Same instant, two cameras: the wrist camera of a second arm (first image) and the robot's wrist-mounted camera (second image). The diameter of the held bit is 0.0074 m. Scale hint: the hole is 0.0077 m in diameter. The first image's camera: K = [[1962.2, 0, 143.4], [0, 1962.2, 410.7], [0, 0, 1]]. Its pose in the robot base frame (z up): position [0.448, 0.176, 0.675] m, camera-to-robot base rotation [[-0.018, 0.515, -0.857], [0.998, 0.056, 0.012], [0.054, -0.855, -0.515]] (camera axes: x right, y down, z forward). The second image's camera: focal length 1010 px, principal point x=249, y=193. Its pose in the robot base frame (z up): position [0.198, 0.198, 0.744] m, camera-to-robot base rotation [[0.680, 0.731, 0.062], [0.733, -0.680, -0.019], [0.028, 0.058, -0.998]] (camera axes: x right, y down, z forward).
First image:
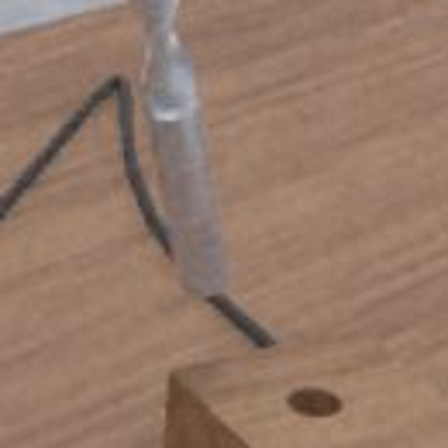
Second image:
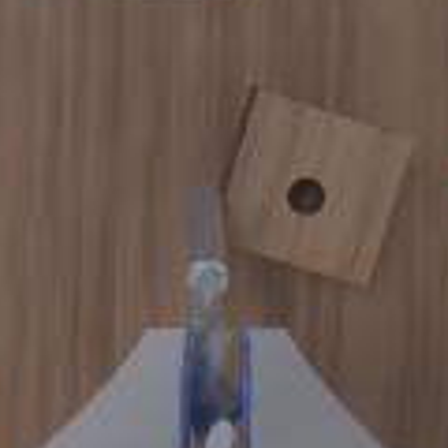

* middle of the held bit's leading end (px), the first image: x=205, y=282
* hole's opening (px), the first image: x=314, y=402
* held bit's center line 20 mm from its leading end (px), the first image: x=185, y=175
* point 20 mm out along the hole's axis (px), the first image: x=329, y=271
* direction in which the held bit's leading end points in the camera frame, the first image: [0.16, 0.66, 0.74]
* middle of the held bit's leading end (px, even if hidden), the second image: x=199, y=197
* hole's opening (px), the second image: x=306, y=196
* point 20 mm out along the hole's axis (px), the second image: x=315, y=203
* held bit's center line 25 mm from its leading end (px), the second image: x=204, y=258
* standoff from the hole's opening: 10 mm
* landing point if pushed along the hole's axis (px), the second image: x=200, y=194
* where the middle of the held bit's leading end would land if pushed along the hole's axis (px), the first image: x=201, y=343

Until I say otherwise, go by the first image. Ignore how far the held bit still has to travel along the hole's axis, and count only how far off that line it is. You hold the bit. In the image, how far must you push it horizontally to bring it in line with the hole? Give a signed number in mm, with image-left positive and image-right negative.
-16 mm

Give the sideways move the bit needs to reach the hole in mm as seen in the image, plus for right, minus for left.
+16 mm

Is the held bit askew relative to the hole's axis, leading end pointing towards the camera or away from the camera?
away

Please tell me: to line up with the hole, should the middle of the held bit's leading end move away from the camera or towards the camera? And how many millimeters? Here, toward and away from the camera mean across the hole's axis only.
14 mm towards

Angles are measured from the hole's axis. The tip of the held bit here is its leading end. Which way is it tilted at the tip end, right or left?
right

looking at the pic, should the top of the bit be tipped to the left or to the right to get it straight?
right

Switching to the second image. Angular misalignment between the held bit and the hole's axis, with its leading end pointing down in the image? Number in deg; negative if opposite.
-21.0

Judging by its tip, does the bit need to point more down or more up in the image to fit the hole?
down

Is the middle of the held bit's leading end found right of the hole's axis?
no

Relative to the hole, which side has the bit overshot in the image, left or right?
Left
